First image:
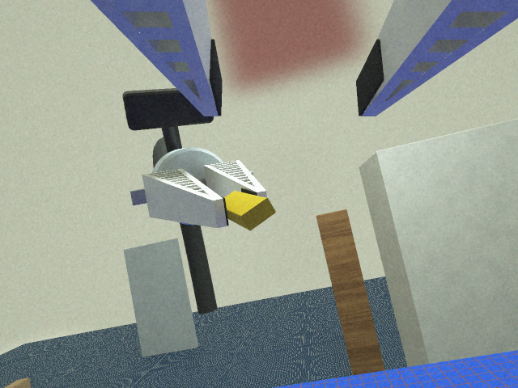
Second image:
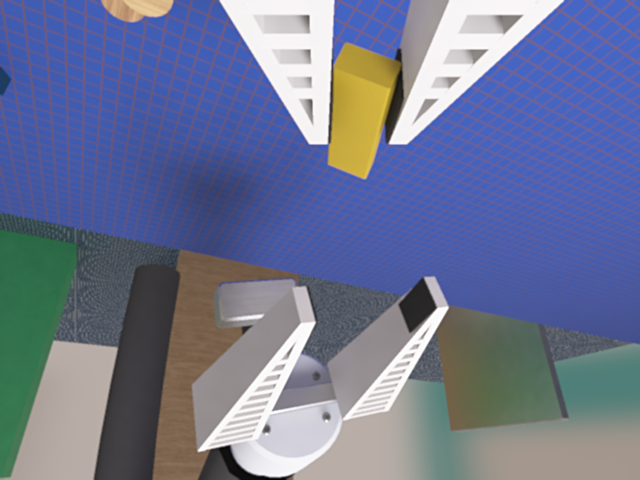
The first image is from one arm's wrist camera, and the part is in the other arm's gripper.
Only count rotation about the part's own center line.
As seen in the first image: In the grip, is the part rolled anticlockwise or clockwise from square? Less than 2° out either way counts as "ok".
Anticlockwise
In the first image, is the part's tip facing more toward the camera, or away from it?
Toward
